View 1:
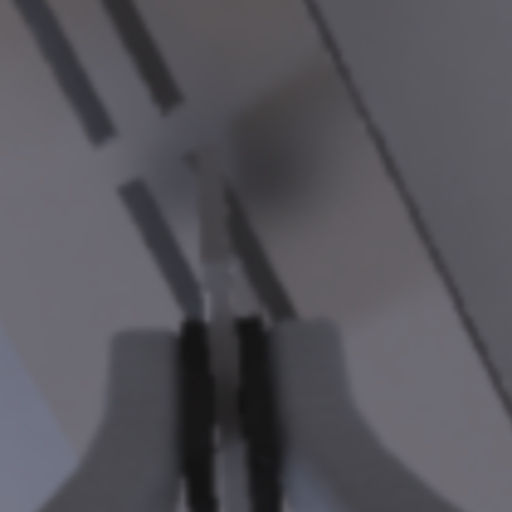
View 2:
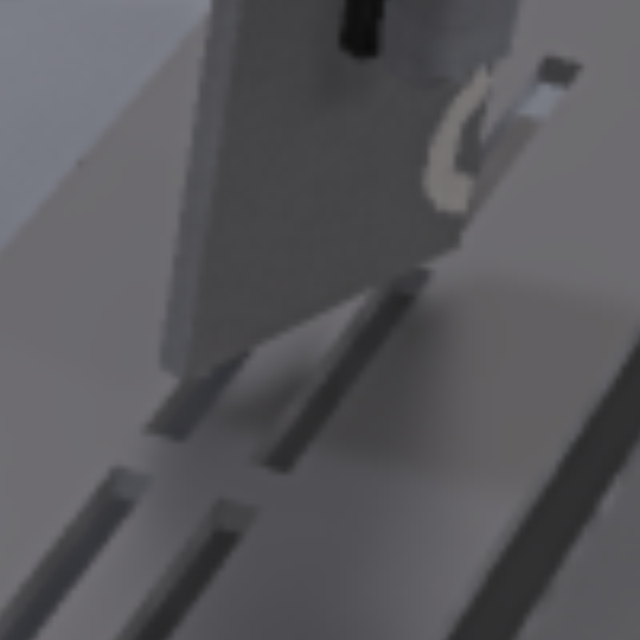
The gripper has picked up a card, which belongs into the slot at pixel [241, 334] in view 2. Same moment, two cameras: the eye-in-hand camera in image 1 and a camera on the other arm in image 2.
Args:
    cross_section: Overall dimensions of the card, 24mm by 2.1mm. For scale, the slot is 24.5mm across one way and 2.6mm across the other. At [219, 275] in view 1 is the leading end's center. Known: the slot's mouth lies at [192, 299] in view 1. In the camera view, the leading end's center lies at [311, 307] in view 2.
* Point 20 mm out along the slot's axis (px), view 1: [186, 385]
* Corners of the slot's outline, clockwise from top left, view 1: [115, 188], [141, 176], [265, 406], [240, 418]
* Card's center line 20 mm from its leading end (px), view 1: [224, 356]
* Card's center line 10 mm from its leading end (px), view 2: [336, 164]
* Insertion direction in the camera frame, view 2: [-0.03, 0.75, 0.66]
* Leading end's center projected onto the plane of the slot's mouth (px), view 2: [307, 337]
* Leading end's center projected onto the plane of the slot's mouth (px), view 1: [220, 267]

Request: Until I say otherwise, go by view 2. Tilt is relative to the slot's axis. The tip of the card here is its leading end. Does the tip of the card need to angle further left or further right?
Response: Further right

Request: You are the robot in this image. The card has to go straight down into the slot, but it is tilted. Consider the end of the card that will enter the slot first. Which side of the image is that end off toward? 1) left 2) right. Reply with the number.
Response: 1

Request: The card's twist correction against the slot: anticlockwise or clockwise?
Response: The twist correction is anticlockwise.

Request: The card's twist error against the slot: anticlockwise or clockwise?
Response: The twist error is clockwise.

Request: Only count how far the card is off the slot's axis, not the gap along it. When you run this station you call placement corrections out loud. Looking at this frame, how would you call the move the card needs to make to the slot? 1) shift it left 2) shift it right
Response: 1

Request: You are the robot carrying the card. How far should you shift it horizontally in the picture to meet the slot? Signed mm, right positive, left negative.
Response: -4 mm

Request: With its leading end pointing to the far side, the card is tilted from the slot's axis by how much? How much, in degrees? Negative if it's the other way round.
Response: 1

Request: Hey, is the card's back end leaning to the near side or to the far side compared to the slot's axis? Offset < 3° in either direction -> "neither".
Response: neither

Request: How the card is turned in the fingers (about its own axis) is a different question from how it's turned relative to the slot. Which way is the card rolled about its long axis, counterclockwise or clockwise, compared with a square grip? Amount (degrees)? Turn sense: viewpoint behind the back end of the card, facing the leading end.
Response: 1° counterclockwise
